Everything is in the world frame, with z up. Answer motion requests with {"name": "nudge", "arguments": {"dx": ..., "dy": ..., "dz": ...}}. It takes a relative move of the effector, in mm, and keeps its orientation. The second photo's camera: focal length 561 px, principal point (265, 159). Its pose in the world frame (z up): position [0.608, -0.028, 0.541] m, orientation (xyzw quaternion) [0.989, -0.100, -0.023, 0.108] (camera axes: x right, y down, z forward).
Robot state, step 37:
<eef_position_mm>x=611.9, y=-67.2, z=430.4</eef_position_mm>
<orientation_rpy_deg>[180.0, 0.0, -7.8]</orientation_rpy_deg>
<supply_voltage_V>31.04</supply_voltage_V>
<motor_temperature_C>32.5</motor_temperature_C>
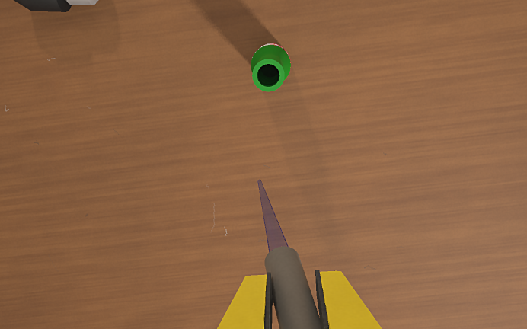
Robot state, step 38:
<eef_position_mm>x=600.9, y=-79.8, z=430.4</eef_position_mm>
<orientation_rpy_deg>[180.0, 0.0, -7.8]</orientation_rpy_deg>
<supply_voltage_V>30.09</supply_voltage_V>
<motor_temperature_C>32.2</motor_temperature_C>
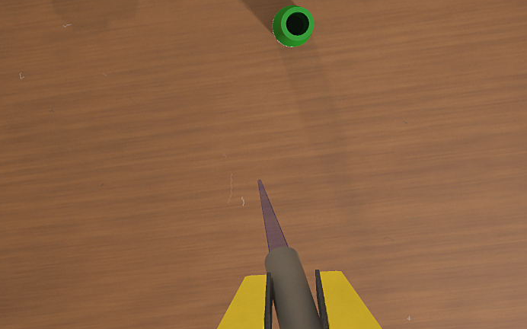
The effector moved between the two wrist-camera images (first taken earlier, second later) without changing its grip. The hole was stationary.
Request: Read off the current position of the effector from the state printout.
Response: x=600.9, y=-79.8, z=430.4
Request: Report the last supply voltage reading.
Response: 30.09 V
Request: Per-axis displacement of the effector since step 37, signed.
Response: x=-11.0, y=-12.6, z=0.0
